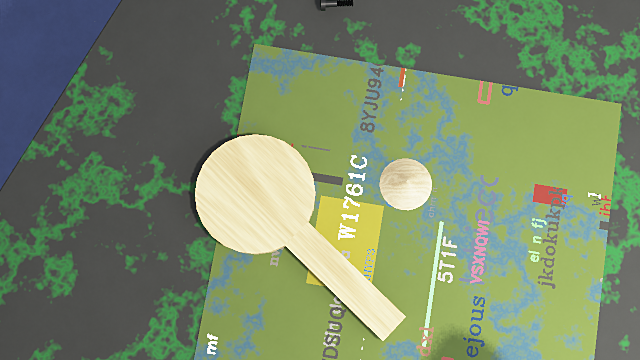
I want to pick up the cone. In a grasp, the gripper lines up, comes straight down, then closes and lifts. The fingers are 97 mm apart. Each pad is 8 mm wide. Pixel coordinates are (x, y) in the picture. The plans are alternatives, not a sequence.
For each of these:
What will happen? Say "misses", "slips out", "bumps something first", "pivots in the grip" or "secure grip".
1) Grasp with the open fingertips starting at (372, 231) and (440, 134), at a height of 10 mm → slips out
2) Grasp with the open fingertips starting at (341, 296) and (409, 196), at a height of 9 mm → bumps something first
